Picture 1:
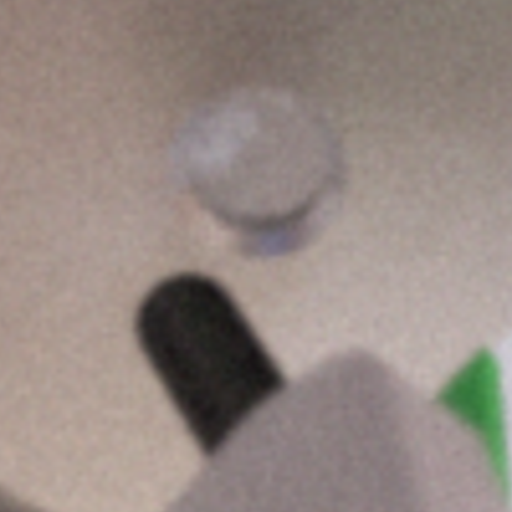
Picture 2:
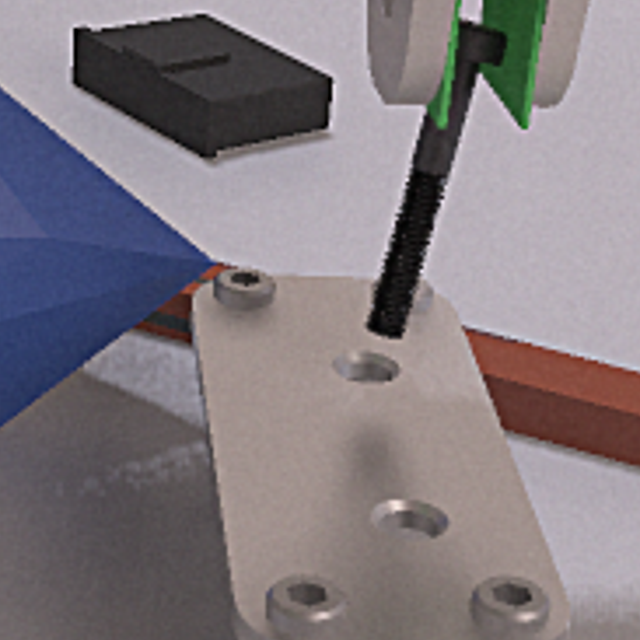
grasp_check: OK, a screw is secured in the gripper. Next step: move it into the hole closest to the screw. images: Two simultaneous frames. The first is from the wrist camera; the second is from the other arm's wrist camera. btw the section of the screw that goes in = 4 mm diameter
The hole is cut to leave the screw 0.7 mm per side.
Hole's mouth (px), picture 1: (257, 174)
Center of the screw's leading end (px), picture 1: (184, 319)
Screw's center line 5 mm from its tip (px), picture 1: (217, 372)
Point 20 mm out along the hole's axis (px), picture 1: (238, 394)
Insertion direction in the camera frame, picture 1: [0.00, -0.44, 0.90]
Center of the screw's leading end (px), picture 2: (383, 333)
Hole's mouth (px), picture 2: (365, 367)
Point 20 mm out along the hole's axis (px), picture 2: (386, 180)
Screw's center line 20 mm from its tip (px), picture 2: (440, 133)
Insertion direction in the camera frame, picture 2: [-0.11, 0.90, 0.42]
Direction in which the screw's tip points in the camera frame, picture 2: [-0.27, 0.94, 0.19]
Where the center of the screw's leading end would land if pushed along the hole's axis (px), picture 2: (377, 387)
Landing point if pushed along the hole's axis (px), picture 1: (192, 258)
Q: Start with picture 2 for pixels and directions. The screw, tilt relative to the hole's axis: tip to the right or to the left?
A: Left
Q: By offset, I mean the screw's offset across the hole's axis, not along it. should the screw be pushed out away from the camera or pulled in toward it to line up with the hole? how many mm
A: pushed out away from the camera, 4.0 mm
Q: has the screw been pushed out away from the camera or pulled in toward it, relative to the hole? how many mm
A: pulled in toward the camera, 4.0 mm
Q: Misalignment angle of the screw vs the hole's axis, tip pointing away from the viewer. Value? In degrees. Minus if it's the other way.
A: -14
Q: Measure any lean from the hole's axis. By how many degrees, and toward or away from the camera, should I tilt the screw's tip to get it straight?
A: 14 degrees, away from the camera.
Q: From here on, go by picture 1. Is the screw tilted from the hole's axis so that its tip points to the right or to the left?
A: Left
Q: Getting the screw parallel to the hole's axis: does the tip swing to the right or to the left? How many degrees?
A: 16° right
